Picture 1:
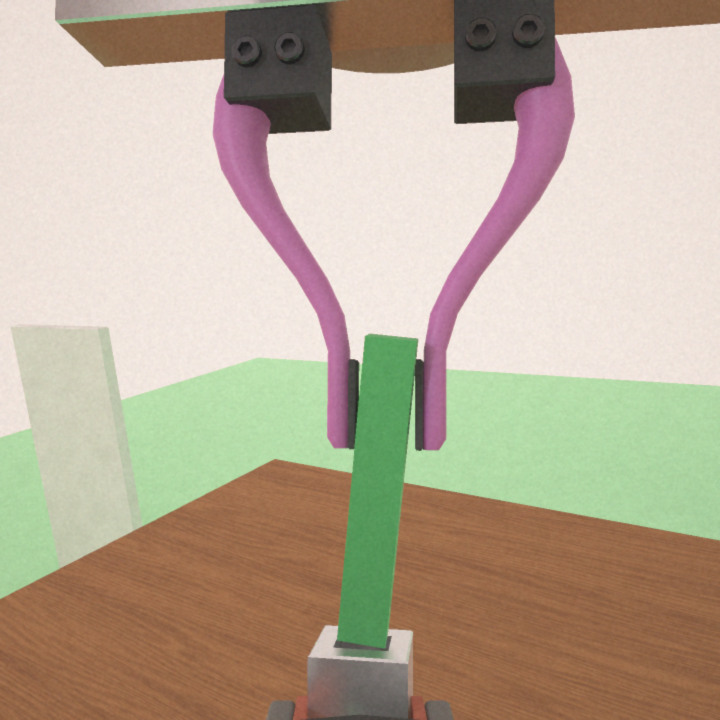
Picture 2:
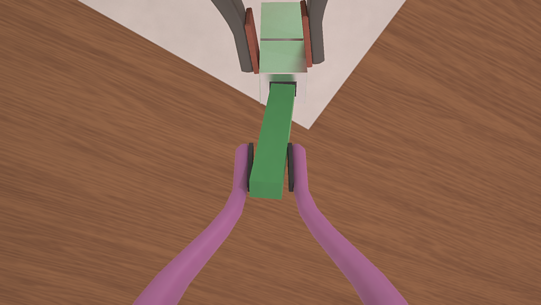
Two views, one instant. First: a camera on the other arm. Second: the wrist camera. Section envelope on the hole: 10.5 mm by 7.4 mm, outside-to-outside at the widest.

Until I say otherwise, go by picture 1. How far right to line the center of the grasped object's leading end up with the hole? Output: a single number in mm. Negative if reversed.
0

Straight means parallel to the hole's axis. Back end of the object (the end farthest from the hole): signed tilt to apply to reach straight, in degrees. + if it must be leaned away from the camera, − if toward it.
10°

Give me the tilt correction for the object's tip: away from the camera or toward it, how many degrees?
Toward the camera, 10°
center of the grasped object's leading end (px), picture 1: x=363, y=635
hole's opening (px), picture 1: x=363, y=641
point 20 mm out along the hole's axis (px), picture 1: x=363, y=536
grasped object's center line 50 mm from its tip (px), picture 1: x=388, y=379
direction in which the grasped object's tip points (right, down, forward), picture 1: [-0.09, 0.99, 0.13]
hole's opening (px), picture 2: x=282, y=89
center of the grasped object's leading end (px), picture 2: x=283, y=91
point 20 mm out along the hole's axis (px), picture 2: x=284, y=124
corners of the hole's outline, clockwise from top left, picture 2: x=269, y=81, x=296, y=81, x=296, y=96, x=269, y=96
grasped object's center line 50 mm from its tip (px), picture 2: x=268, y=172
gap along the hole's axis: 1 mm
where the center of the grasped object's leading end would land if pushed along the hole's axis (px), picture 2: x=282, y=89
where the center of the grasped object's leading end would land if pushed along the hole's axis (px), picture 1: x=363, y=641

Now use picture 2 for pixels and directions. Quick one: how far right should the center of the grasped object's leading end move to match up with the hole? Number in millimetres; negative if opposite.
0

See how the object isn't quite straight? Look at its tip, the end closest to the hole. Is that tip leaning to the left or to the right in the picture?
Right

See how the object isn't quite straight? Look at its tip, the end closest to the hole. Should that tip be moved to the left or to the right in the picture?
Left
